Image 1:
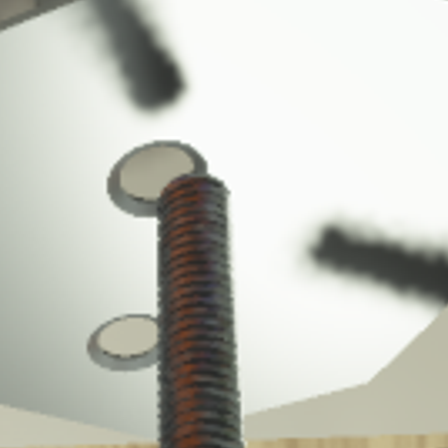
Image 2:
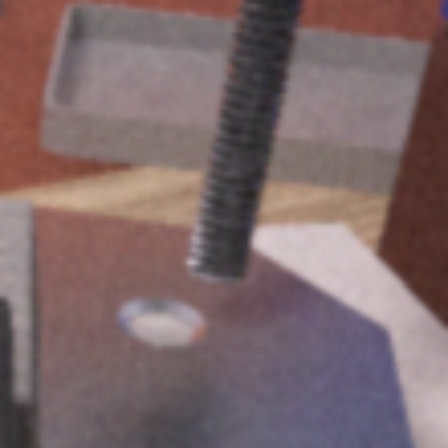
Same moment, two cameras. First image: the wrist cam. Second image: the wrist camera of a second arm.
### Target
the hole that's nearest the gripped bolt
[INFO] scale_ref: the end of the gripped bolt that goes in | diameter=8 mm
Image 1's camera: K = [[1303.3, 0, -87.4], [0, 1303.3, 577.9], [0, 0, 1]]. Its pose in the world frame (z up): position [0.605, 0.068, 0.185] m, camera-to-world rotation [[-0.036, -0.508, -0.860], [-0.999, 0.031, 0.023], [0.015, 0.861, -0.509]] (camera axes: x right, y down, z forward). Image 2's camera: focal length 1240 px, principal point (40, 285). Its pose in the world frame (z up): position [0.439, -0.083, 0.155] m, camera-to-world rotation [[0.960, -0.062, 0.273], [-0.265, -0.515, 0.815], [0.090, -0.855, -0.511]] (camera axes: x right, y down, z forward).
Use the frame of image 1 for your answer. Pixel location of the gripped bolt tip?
(194, 200)
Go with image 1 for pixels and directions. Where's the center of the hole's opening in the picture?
(157, 180)
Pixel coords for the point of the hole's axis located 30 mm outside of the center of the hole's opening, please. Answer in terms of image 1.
(189, 385)
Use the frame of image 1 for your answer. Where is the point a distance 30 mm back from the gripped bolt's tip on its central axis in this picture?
(200, 404)
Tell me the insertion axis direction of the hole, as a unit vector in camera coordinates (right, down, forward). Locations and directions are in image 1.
[-0.01, -0.86, 0.51]
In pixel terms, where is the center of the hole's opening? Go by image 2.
(162, 321)
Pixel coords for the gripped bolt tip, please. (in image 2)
(214, 272)
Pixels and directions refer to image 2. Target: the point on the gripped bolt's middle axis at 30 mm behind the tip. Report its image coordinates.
(264, 38)
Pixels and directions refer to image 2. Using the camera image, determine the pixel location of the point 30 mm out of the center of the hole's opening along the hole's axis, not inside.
(197, 109)
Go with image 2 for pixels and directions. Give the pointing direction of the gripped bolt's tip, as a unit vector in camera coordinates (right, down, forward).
[-0.14, 0.91, 0.39]
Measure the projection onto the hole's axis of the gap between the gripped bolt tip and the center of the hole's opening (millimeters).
9 mm
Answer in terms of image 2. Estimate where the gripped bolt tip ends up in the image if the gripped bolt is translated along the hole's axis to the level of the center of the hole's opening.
(204, 329)
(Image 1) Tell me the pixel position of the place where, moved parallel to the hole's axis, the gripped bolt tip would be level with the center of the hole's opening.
(184, 144)
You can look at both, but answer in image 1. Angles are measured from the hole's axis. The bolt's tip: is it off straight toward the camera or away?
Away, by 6°.
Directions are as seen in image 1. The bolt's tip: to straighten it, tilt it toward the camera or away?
Toward, by 6°.
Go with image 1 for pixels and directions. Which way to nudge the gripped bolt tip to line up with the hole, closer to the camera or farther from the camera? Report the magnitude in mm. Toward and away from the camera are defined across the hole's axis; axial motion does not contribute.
Farther, 4 mm
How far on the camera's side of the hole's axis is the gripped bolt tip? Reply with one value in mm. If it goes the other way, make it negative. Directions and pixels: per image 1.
4
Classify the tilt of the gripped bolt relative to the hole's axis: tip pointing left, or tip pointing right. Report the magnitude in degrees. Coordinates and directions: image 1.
Right, 5°
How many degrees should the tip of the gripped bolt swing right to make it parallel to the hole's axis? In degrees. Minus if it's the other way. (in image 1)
-5
